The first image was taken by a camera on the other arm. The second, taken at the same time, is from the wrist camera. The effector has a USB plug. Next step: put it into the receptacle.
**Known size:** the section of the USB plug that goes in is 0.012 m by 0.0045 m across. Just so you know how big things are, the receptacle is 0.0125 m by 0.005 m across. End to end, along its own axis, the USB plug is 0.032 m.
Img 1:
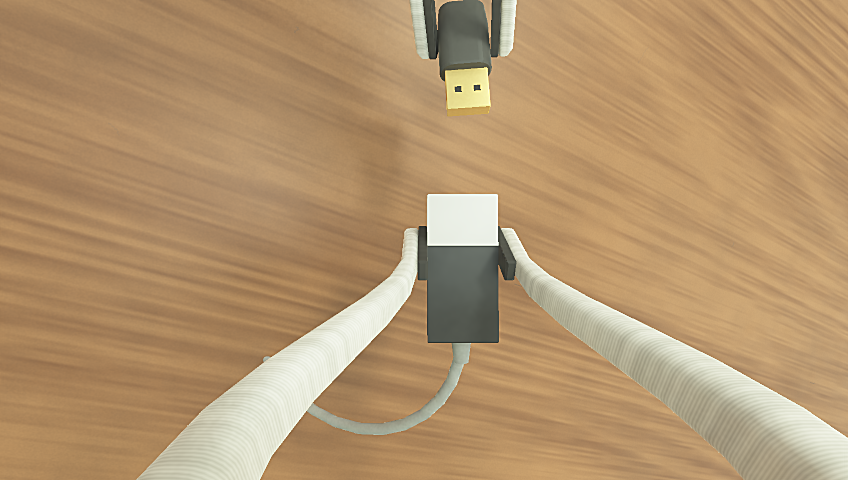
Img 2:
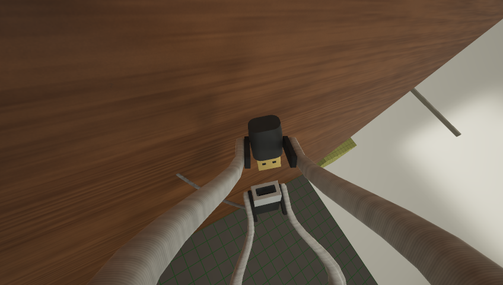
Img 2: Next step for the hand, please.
Swing the USB plug's rear end 5.0° right and 8.0° closer to the camera, pivoting on its tip. Roll it 3.1° counterclockwise, as seen from its rear end. Shift the USB plug 1 mm left and 6 mm closer to the camera. Then guide it straight in.

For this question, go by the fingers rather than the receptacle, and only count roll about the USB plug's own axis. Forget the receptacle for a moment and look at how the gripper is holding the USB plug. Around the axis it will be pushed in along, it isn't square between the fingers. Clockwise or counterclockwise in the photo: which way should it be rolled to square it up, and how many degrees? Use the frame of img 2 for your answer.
clockwise, 7.0 degrees

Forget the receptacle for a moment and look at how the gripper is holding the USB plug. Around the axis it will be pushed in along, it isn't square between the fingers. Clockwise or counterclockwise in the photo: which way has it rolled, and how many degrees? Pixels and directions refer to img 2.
counterclockwise, 7.0 degrees
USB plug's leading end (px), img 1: (468, 111)
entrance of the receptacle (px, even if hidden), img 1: (460, 196)
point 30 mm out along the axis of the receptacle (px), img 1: (460, 85)
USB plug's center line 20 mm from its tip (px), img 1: (463, 49)
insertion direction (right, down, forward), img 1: [0.00, 1.00, -0.04]
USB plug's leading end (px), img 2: (269, 165)
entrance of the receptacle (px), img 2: (265, 190)
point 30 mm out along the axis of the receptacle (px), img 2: (266, 171)
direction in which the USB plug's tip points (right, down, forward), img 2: [0.13, 0.63, 0.77]
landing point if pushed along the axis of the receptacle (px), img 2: (268, 181)
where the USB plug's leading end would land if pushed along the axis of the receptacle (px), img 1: (468, 199)

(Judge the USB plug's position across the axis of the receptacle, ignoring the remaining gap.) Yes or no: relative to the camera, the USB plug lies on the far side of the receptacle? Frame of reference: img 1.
Yes

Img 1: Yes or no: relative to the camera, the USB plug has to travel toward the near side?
Yes
